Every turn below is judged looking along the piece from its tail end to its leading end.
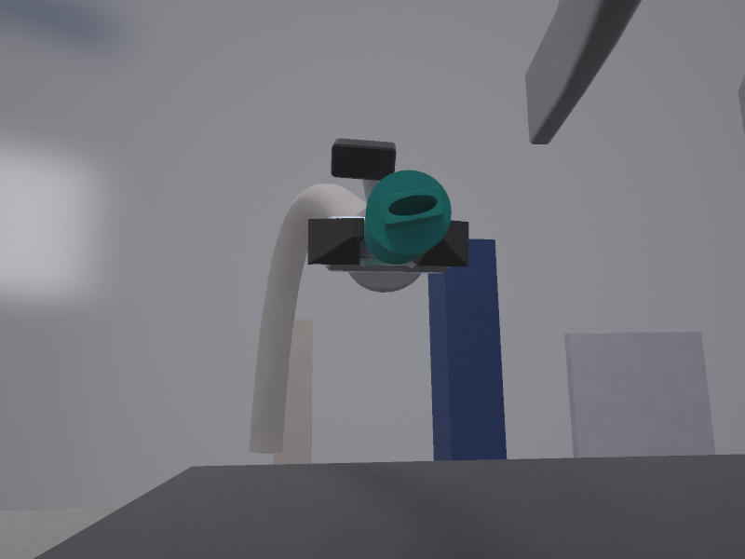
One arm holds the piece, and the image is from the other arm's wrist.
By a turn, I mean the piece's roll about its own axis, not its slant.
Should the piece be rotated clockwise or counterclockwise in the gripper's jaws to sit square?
counterclockwise
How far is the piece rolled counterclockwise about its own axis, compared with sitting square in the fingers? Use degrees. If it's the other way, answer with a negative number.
-11
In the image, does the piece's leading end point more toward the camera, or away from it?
toward
